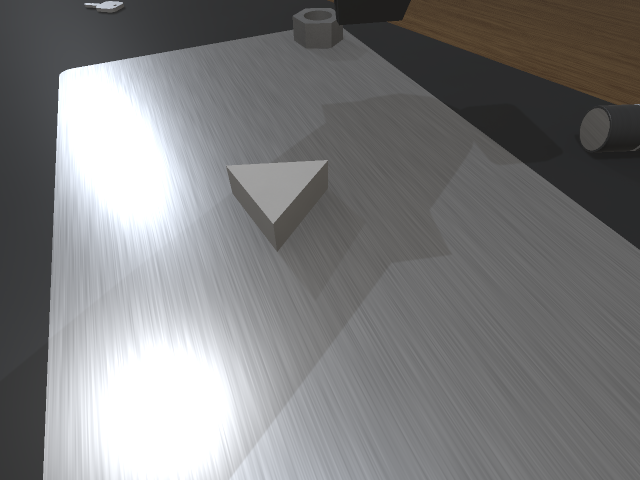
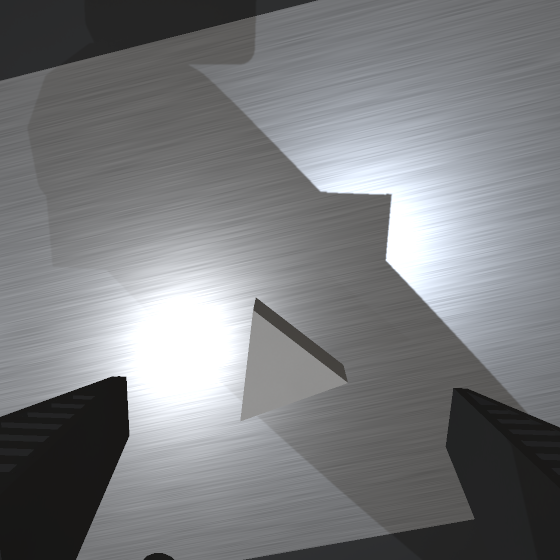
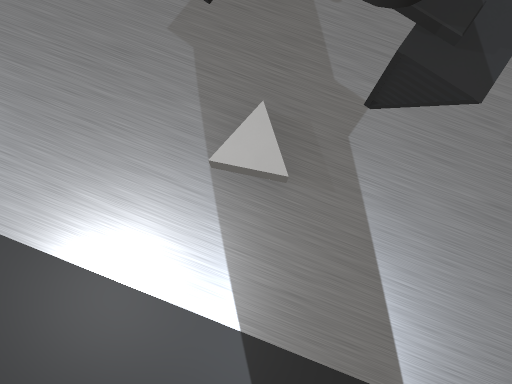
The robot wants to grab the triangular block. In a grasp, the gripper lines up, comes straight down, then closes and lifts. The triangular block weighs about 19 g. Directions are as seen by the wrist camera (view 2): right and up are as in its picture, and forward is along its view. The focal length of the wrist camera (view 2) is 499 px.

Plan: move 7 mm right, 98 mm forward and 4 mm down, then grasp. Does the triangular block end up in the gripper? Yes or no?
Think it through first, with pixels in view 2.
Open fingertips: (210, 361) and (391, 367)
Their height above the table: 8 mm
Way in: clear.
The fingers overlap it by 10 mm from their tips.
Width at the pads: 44 mm
Once gripped, the pads press on it head-on.
Weight: about 19 g
Center of mass: (280, 363), 6 mm horizontally from the middle of where it's gripped
The pads can hold that.
Answer: Yes

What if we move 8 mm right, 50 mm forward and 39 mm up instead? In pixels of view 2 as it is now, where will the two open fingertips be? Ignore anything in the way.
(194, 259) and (423, 267)

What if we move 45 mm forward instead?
(167, 373) and (404, 381)

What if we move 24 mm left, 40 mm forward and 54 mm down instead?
(94, 537) and (336, 546)
